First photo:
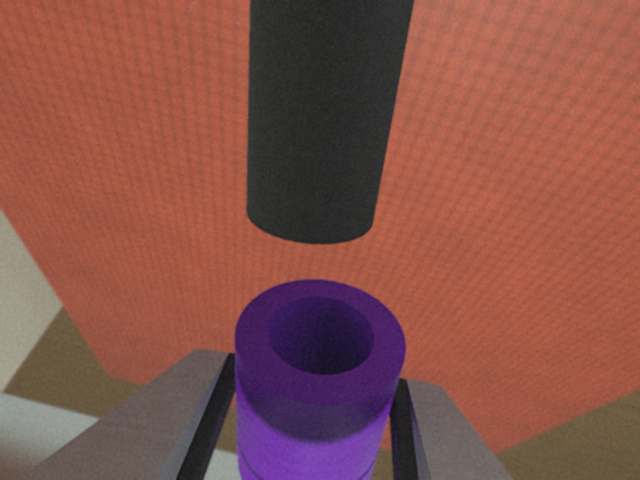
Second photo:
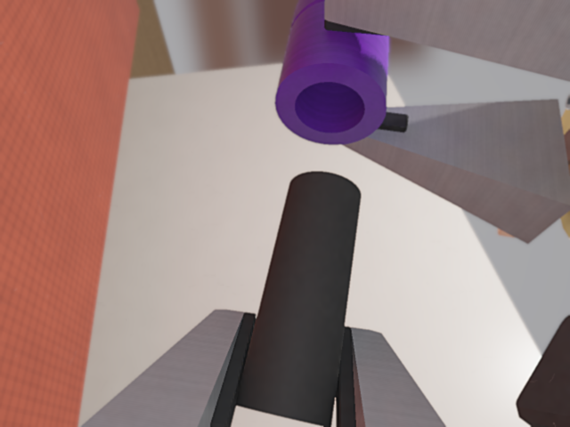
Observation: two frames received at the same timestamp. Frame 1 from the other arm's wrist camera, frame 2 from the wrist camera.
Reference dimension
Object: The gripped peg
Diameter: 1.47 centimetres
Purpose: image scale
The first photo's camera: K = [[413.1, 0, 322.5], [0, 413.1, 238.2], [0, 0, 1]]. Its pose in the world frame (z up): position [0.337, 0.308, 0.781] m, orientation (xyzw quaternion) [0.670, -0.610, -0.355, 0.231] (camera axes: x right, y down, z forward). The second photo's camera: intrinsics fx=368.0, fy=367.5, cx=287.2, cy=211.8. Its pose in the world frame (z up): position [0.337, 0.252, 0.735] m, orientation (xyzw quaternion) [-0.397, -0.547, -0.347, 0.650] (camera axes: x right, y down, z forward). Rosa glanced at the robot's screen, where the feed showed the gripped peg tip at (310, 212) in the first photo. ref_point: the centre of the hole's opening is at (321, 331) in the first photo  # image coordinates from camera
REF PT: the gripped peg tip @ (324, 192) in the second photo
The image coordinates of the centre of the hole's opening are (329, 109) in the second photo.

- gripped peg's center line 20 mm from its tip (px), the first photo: (330, 18)
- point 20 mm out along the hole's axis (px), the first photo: (337, 207)
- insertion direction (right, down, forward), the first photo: [-0.10, 0.84, 0.53]
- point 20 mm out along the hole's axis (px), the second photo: (319, 186)
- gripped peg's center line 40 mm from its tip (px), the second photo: (282, 416)
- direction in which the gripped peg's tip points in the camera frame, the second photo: [0.20, -0.86, 0.47]
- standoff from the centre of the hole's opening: 19 mm
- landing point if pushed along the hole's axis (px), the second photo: (333, 119)
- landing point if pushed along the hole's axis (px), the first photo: (299, 333)
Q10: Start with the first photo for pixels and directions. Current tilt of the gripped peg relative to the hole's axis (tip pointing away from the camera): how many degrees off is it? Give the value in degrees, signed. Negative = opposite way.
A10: -3
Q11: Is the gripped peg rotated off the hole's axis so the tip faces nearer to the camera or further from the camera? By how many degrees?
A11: nearer, 3 deg
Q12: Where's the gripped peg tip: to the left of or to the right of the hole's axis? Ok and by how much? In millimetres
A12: left, 3 mm
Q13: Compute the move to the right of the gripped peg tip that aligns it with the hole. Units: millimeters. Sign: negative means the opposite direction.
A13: +3
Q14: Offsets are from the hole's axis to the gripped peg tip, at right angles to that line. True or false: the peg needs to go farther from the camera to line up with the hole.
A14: True
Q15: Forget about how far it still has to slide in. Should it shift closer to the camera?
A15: No
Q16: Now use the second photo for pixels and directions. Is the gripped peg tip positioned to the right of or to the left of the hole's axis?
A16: right
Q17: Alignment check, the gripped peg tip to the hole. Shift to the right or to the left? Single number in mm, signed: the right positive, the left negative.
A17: -1
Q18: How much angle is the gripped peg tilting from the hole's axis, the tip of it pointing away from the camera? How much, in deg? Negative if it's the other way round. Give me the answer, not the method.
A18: 0
